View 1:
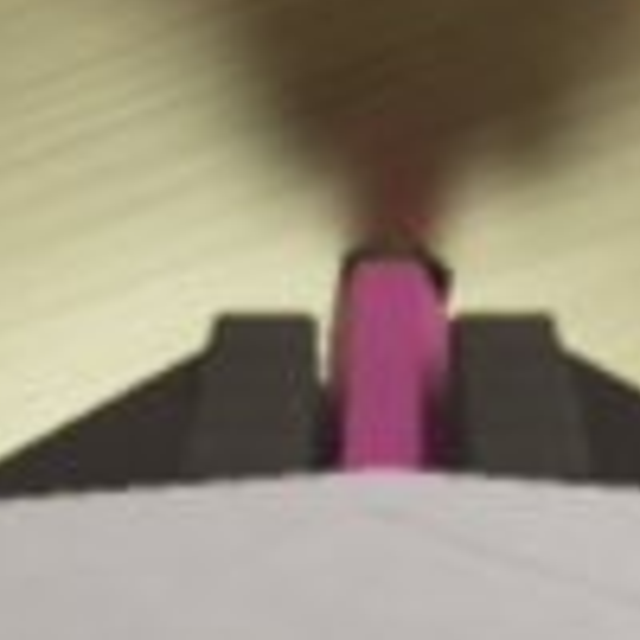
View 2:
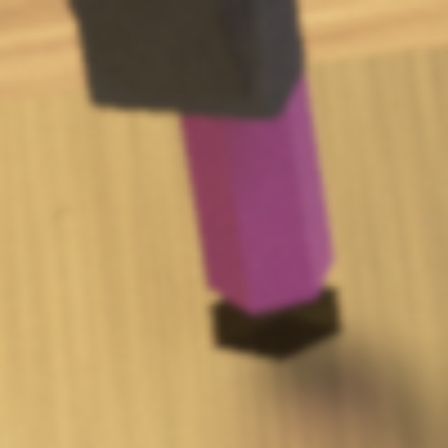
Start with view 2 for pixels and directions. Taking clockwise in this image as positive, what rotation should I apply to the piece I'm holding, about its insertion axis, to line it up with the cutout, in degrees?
-20.1°
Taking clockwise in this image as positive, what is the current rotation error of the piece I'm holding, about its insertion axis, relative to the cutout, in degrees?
+20.1°
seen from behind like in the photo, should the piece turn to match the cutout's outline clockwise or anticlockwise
anticlockwise
